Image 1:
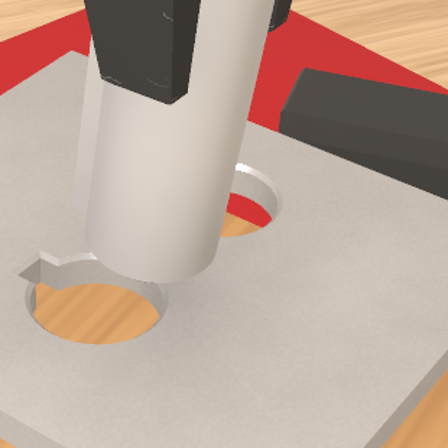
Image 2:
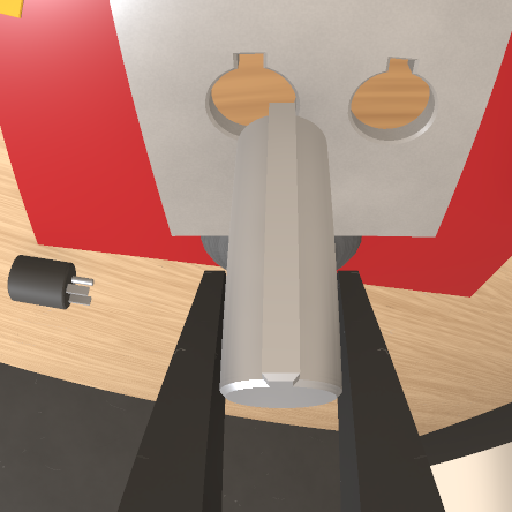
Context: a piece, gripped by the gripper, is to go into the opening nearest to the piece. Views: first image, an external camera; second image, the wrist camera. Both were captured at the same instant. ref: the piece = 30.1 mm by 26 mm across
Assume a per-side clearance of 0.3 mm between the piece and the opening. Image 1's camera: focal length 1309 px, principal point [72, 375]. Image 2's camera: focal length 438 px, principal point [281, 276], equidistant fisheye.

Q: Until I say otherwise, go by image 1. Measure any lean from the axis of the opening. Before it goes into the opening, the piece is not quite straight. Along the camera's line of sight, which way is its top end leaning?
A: Toward the camera
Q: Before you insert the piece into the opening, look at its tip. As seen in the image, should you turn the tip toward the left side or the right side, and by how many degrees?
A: The right side, 5 degrees
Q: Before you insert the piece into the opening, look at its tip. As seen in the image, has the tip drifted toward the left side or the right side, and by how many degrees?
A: The left side, 5 degrees
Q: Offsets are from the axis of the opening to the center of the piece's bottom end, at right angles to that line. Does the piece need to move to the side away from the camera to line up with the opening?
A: No
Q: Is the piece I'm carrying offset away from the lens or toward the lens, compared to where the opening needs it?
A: It's offset away from the lens.
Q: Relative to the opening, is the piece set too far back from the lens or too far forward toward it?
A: Too far back from the lens, 4 mm.
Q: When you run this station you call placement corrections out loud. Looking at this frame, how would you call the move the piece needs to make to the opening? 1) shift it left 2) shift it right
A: 1
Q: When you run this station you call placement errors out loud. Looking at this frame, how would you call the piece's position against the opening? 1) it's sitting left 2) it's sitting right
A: 2
